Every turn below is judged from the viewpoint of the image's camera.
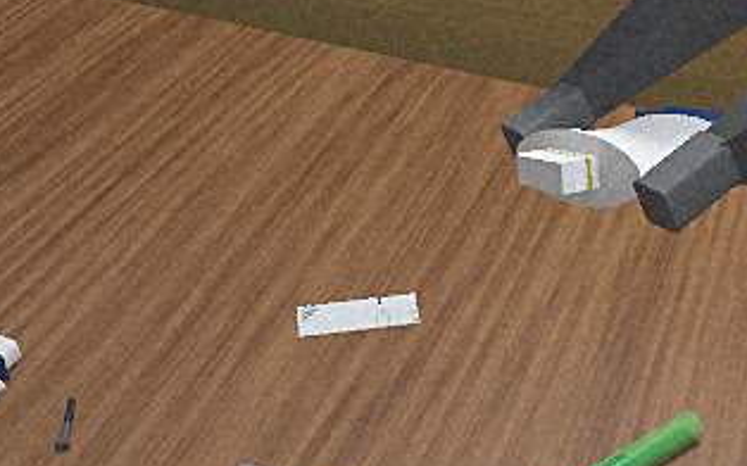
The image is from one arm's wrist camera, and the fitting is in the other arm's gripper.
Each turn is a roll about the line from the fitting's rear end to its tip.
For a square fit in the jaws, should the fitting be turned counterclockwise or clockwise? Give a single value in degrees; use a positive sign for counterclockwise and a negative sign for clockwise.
-8.2
